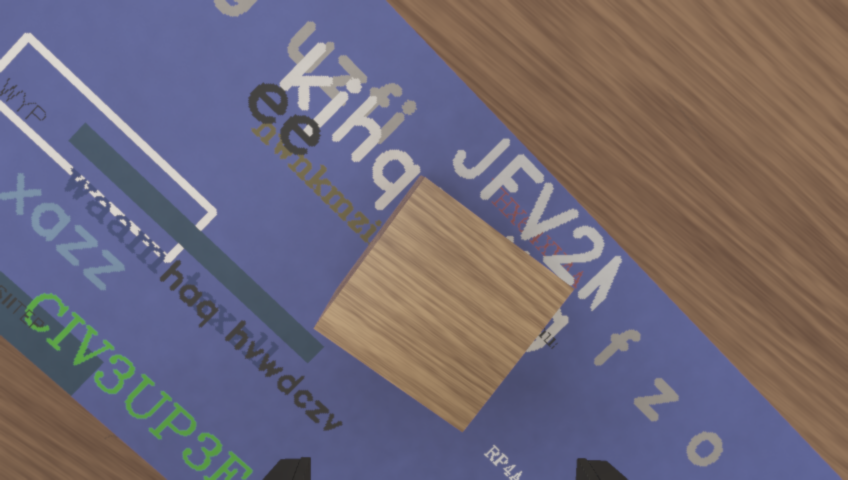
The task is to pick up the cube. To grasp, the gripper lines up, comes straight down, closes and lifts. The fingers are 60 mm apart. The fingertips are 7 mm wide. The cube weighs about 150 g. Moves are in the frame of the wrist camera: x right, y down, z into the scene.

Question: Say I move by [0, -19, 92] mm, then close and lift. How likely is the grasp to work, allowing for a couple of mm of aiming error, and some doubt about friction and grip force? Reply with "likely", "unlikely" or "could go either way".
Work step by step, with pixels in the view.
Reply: Open fingertips: [357, 323] and [511, 325]
Their height above the table: 36 mm
Way in: a finger hits the cube at [349, 353].
Answer: unlikely
